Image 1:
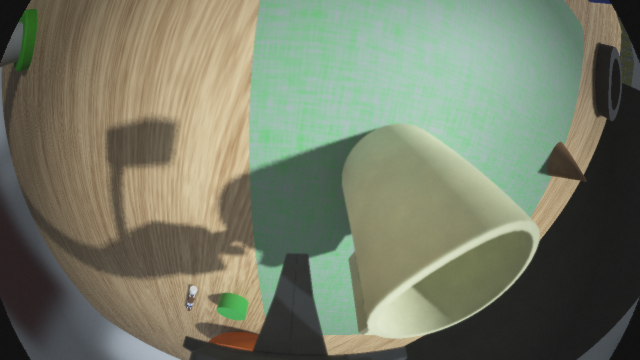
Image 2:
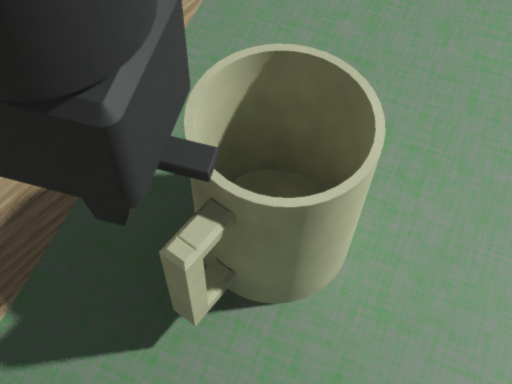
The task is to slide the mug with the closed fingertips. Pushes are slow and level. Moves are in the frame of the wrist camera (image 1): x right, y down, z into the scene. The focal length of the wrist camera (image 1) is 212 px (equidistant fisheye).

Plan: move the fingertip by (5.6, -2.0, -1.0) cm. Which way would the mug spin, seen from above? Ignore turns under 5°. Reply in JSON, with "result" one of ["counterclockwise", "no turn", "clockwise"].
{"result": "no turn"}

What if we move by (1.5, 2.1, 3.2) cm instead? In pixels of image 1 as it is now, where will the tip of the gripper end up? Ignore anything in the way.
(322, 266)

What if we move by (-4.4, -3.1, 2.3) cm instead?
(238, 198)
